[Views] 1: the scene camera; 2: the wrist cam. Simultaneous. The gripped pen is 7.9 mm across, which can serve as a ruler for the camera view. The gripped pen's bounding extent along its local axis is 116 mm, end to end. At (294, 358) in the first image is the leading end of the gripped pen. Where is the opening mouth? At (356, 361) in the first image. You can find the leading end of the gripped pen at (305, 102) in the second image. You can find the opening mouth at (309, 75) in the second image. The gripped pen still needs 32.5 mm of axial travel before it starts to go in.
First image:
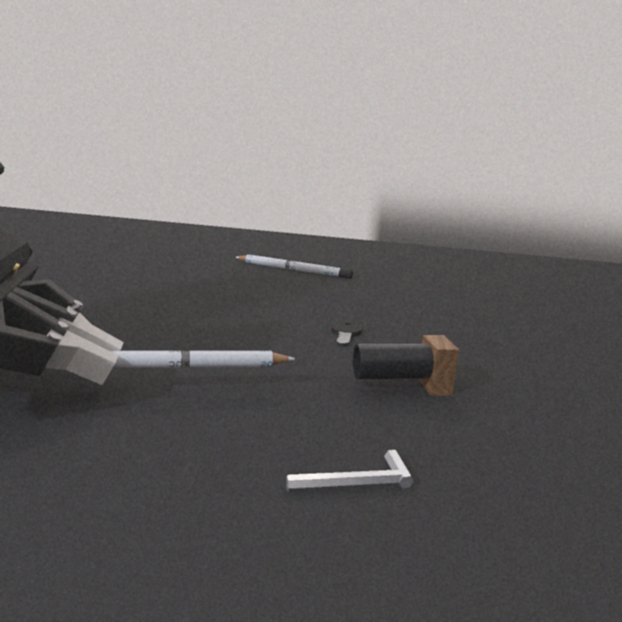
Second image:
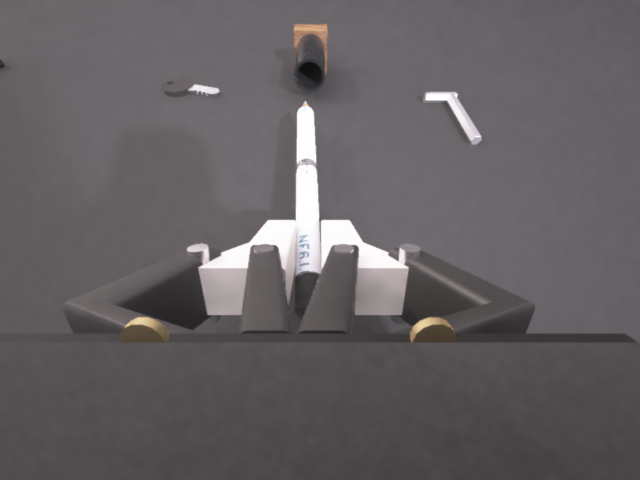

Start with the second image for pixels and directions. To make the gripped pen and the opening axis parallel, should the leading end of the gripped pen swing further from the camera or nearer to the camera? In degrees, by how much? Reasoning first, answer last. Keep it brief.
If it were straight, the gripped pen would be seen about 27° from end-on
It's seen about 26° from end-on
Its back end leans 27 - 26 = 1° nearer to the camera, so its leading end points further from the camera
Answer: Nearer, 1°
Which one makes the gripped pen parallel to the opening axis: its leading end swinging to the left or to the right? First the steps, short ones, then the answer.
Leading end at (305, 102)
50 mm back along its center line: (306, 162)
If it were straight, that would be at (301, 164)
The difference has a component of 4.7 px to the right
At about 2.42 px/mm, that's 4.7 / 2.42 = 1.9 mm
Its back end leans asin(1.9 / 50) = 2° that way, so its leading end points to the left
Answer: Right
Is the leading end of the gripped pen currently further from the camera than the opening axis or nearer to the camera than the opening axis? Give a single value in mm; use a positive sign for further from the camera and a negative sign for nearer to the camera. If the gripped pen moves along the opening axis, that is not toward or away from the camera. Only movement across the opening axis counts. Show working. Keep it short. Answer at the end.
The second image: leading end at (305, 102), opening at (309, 75)
The first image: leading end at (294, 358), opening at (356, 361)
Let g be the gap along the axis, d the offset away from the second image's camera, and s the offset to the right in the second image
s ≈ -1.6 mm
In the second image it looks 12.1 mm out along the axis: 0.39 g + 0.92 d + 0.01 s = 12.1
In the first image it looks 31.8 mm out along the axis: 0.97 g + 0.11 d - 0.21 s = 31.8
Solving: g = 32.5 mm, d = -0.6 mm
Answer: -0.6
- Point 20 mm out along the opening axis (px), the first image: (318, 361)
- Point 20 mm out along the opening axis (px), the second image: (308, 92)
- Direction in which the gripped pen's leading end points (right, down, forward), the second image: [-0.04, -0.79, 0.61]
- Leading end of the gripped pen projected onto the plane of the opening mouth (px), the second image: (307, 74)
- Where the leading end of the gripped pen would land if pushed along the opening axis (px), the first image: (356, 358)
